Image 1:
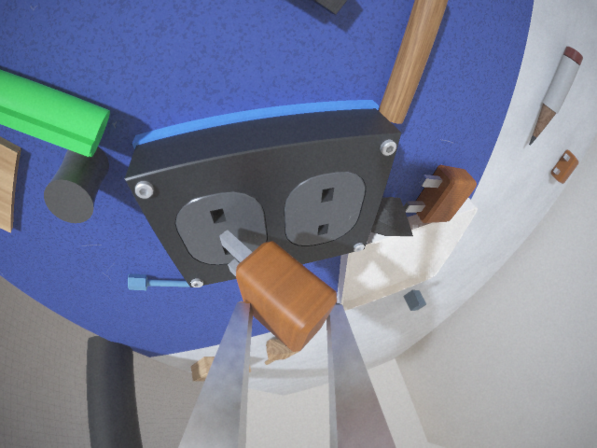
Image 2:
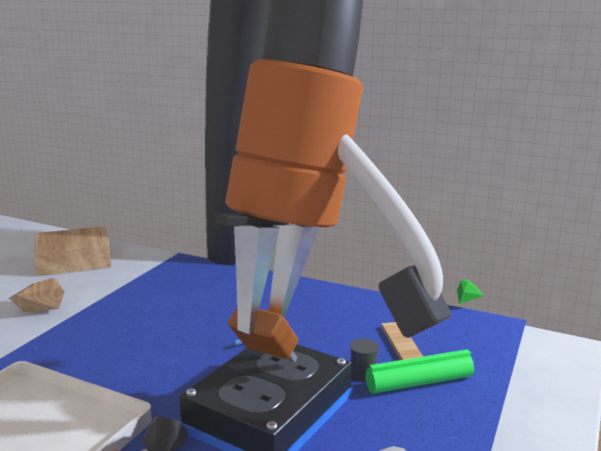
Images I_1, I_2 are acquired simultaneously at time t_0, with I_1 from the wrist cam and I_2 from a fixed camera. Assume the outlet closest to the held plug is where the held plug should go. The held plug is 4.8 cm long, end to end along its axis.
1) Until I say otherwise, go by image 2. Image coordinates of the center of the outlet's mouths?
(287, 363)

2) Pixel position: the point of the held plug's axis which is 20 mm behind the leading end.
(269, 340)

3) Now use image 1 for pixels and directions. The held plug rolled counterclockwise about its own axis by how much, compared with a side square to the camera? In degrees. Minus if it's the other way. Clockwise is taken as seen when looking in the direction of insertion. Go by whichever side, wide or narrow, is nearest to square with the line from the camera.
-16

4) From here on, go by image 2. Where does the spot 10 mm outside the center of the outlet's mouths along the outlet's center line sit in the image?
(287, 351)

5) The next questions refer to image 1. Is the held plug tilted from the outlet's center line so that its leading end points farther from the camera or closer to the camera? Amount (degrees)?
1° closer

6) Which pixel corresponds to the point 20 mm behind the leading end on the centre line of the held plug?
(261, 282)

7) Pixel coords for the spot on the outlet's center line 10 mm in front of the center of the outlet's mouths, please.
(226, 253)

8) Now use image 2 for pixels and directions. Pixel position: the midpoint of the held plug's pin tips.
(280, 355)

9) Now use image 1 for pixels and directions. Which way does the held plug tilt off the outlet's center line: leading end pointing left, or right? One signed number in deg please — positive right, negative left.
-34

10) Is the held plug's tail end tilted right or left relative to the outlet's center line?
Right

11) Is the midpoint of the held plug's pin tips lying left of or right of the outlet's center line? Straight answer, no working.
Right

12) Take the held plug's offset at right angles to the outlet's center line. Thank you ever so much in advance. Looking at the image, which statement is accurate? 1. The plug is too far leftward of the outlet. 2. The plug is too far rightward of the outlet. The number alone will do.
2

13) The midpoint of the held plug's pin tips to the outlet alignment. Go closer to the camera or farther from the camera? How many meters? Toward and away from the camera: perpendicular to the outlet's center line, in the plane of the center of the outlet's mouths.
0.0062 m closer

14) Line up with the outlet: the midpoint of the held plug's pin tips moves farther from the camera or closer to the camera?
Closer

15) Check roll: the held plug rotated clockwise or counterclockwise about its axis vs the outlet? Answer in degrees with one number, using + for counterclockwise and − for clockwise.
-2

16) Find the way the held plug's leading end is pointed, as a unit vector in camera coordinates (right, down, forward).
[-0.75, -0.56, 0.35]

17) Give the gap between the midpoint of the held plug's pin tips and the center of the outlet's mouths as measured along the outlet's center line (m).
0.0046

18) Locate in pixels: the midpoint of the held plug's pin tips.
(228, 251)

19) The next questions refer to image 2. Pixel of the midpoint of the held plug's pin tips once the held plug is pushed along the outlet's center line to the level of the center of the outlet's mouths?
(280, 360)

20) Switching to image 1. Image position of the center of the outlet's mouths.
(224, 234)

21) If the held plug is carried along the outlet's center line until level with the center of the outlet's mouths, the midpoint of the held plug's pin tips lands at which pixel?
(226, 243)

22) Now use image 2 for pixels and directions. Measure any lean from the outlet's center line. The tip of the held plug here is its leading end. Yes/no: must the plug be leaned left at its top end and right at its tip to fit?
no

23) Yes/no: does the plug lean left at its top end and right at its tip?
yes
